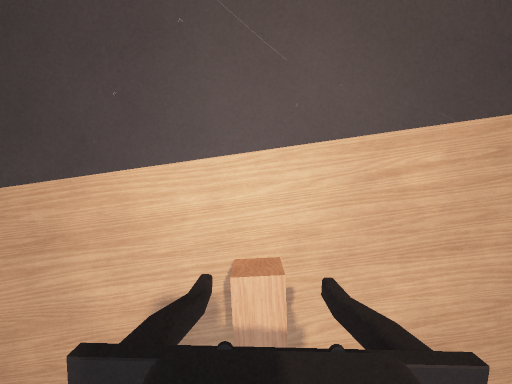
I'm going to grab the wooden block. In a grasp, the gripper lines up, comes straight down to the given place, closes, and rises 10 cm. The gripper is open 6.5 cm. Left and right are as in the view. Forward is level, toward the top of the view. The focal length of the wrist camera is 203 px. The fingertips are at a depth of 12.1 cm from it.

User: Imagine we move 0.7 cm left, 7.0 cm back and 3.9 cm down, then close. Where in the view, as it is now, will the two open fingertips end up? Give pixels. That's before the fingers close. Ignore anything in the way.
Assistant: (215, 340) and (295, 342)

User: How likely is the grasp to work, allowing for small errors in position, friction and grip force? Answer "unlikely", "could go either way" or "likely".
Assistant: could go either way
